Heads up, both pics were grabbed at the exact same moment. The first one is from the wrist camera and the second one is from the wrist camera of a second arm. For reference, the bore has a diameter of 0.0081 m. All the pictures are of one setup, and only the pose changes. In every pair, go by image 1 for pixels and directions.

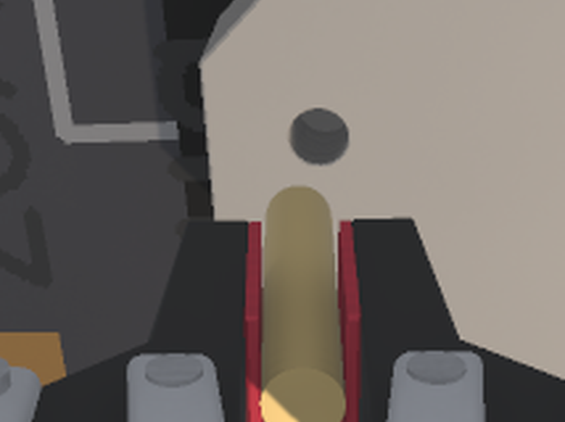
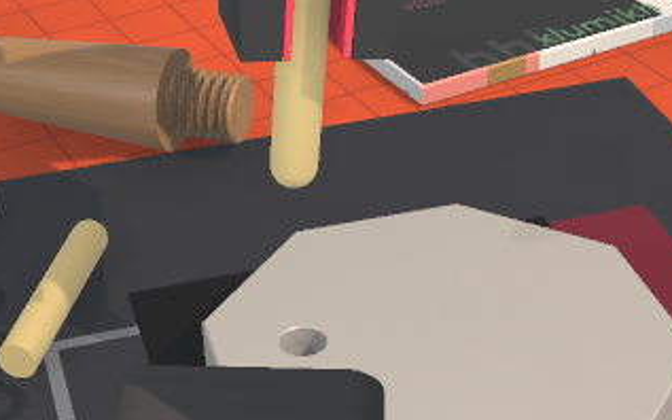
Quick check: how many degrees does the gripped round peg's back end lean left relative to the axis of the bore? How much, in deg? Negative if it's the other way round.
-6
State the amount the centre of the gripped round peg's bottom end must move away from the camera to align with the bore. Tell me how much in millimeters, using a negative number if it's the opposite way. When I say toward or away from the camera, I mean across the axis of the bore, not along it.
+3.4

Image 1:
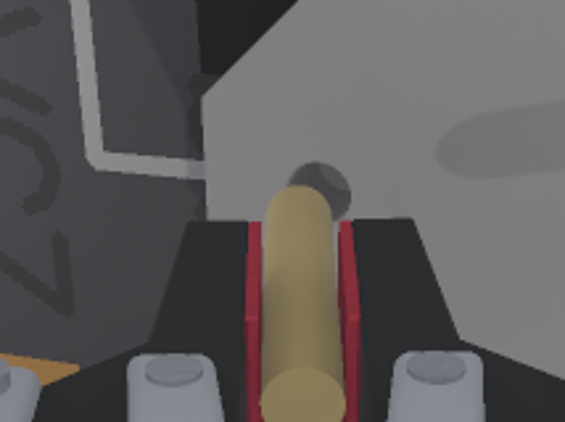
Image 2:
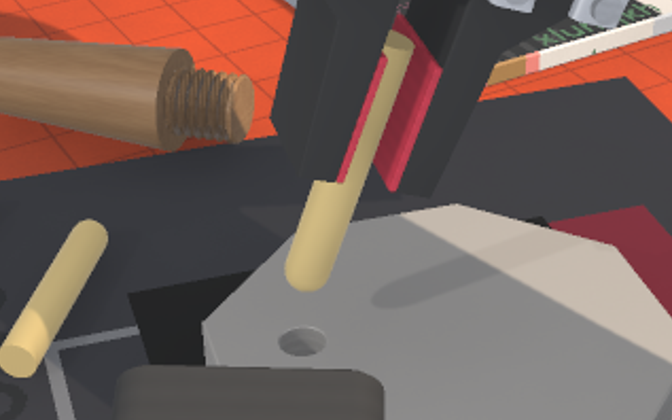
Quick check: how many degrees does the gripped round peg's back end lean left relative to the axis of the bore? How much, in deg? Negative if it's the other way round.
-20
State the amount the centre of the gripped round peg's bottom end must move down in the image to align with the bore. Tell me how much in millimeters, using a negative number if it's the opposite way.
+2.2
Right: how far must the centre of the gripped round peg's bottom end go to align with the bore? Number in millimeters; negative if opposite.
-0.5

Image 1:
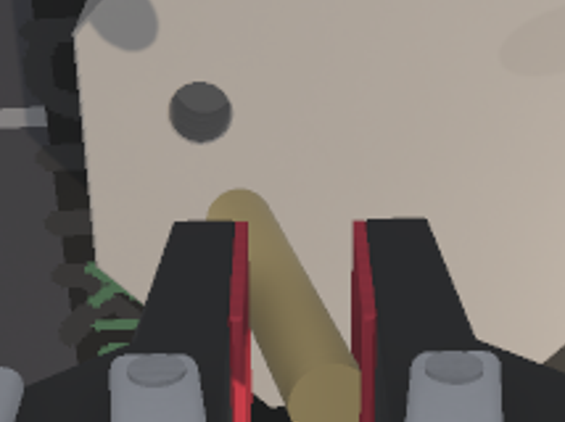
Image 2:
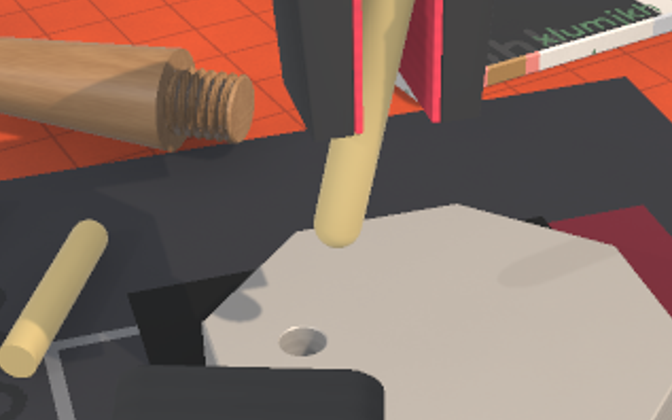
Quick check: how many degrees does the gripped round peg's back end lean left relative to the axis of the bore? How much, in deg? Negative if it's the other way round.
-12
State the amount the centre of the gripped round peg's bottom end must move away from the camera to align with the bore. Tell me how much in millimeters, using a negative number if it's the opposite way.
-3.7
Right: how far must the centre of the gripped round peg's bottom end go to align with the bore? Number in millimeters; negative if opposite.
-5.3

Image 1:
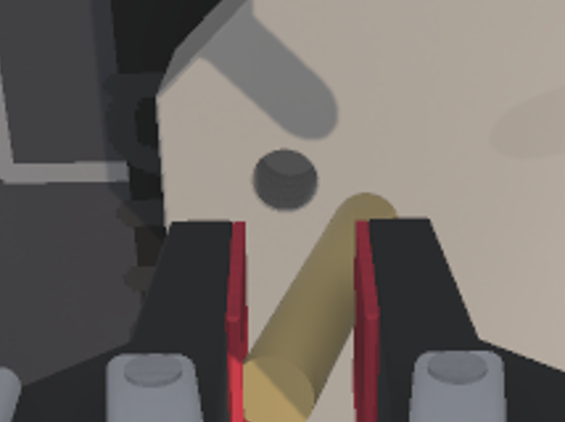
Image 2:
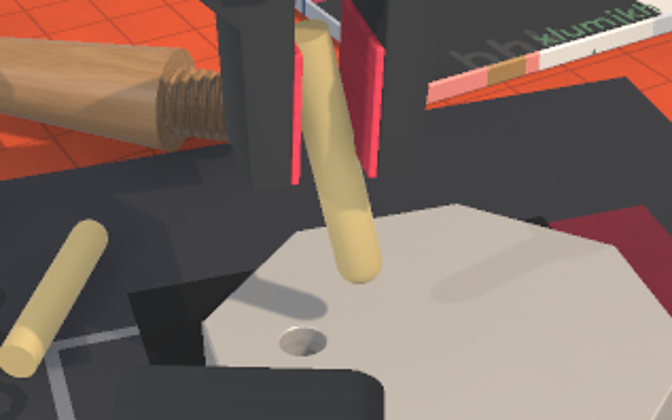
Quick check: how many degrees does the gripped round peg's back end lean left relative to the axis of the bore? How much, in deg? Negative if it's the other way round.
+11
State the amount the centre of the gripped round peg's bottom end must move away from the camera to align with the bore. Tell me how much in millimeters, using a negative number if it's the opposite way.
+1.3
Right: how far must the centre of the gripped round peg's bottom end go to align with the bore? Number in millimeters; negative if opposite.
-10.9

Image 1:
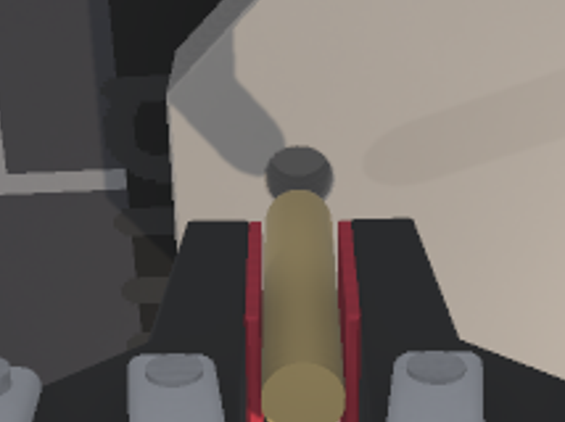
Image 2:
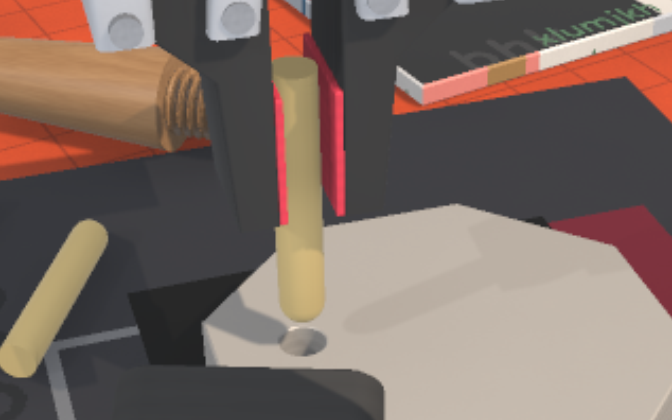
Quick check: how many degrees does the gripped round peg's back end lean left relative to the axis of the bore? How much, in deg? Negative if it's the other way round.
0
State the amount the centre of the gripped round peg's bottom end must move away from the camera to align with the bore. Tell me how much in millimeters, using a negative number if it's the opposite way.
-1.7
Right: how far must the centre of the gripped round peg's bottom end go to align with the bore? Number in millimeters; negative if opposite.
+0.2
